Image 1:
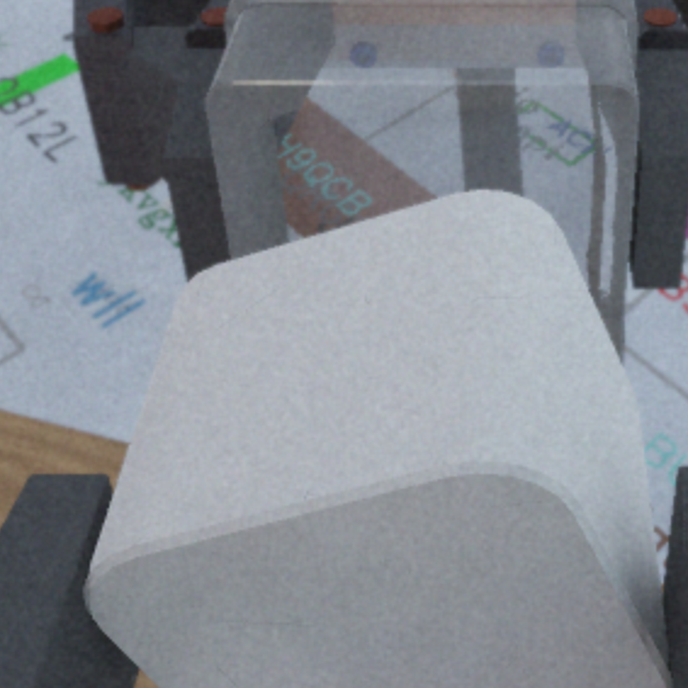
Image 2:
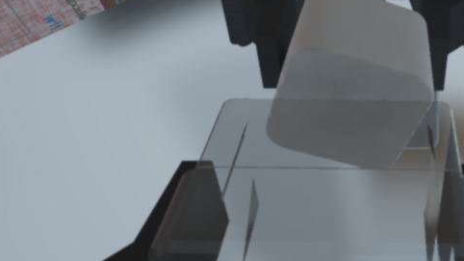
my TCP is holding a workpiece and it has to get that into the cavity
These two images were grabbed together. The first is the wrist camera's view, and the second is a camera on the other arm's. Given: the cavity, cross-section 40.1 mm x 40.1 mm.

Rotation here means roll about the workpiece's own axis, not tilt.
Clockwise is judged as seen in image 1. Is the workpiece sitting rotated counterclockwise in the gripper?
Yes
